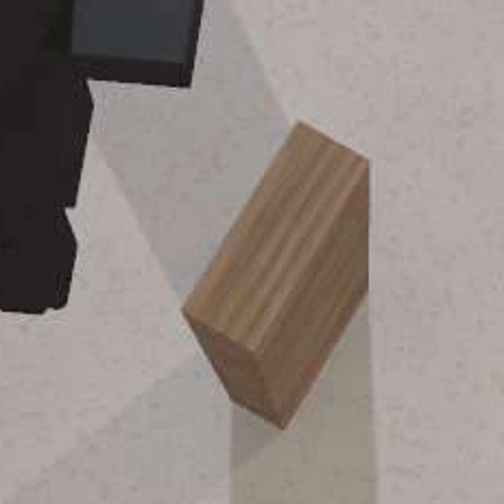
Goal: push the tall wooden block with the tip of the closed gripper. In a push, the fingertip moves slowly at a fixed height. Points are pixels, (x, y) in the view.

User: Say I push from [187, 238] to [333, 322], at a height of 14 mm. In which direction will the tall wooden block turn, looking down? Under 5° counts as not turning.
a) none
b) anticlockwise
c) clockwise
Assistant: c
